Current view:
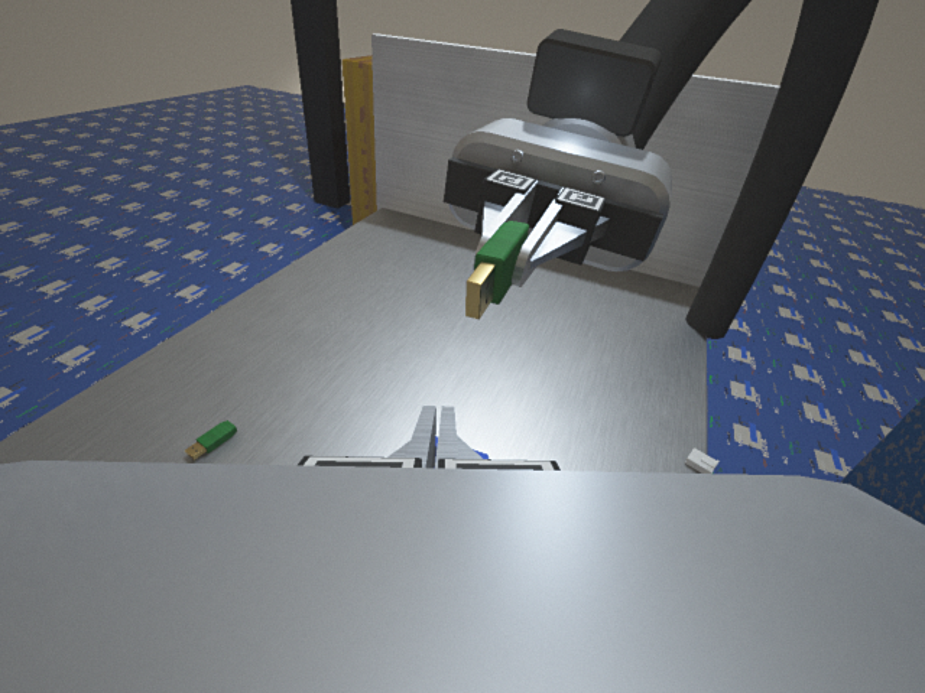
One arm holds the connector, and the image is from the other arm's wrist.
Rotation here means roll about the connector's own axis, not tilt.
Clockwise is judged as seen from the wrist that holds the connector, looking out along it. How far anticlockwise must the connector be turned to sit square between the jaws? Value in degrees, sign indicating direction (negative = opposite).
7

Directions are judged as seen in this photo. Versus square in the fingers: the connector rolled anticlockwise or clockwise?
Anticlockwise
